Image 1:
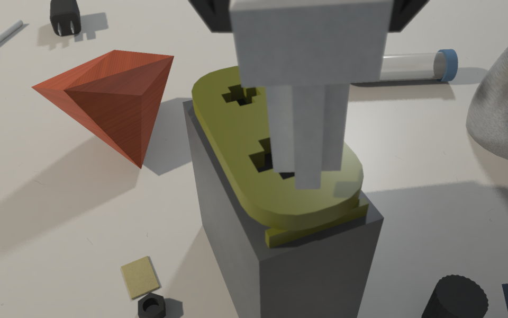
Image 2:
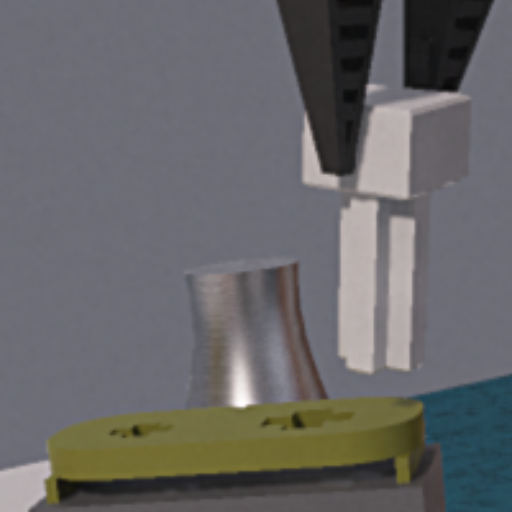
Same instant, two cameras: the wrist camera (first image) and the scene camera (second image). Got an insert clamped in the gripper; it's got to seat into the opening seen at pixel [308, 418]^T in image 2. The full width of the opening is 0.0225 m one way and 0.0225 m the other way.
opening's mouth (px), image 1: (282, 155)
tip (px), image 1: (306, 164)
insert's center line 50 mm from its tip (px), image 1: (306, 20)
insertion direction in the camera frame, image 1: [0.02, 0.74, 0.67]
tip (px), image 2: (381, 363)
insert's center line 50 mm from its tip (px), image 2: (387, 155)
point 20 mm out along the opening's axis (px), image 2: (299, 338)
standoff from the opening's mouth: 12.5 mm
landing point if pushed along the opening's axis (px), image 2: (385, 414)
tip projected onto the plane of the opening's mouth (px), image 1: (304, 192)
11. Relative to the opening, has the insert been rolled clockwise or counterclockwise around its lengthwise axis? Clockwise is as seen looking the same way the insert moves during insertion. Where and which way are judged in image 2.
clockwise
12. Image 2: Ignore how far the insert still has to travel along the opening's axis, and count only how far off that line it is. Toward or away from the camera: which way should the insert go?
Away from the camera
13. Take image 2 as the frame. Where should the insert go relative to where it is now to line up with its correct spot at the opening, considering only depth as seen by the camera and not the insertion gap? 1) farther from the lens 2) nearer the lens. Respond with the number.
1
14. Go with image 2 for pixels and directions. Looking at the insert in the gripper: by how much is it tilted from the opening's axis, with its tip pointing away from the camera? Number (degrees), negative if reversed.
9
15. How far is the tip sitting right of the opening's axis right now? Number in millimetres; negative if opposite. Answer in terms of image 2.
18.9
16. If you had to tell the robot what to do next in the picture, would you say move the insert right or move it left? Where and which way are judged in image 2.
I'd say move it left.
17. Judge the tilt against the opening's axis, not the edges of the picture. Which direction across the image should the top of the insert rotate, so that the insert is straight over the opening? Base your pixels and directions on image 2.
Left
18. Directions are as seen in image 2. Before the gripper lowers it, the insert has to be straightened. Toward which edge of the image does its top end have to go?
Left
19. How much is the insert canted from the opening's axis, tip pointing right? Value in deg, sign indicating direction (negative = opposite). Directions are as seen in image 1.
3
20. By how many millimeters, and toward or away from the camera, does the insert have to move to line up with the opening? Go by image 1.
17.7 mm away from the camera.
